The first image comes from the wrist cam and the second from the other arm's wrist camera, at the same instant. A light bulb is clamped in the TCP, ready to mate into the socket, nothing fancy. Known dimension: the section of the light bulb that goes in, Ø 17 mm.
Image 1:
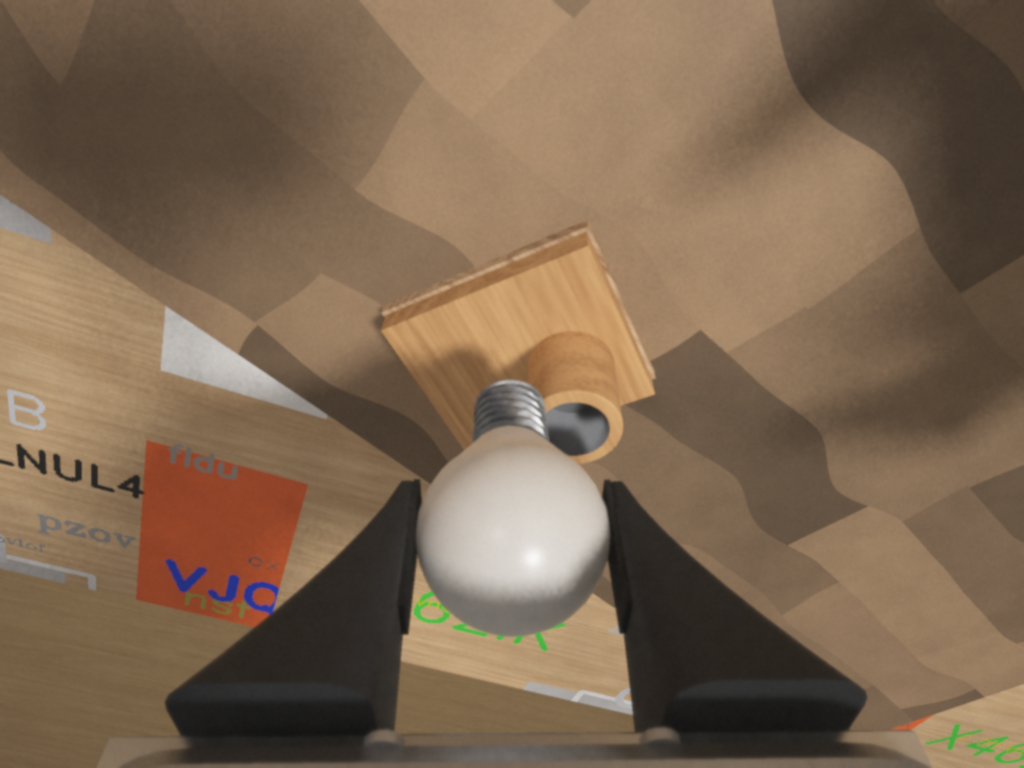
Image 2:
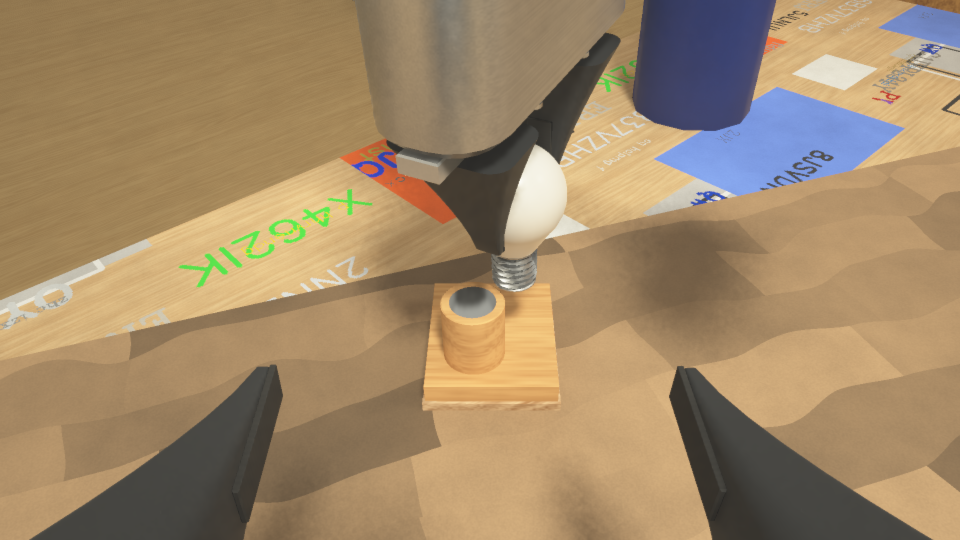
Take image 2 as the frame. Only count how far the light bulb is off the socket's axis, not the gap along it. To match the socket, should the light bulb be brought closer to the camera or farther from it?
Closer
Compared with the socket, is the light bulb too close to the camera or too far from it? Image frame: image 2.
Too far
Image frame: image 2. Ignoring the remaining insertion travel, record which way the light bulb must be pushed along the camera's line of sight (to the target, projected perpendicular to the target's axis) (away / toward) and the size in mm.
Toward, 9.7 mm
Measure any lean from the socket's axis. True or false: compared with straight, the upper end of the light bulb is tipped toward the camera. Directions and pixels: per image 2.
True
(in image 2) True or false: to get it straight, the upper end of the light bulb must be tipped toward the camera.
False
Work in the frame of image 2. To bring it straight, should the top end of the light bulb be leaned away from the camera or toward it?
Lean it 2.8 degrees away from the camera.
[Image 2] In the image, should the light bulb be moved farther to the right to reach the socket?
No
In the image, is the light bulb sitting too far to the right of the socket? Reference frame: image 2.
Yes
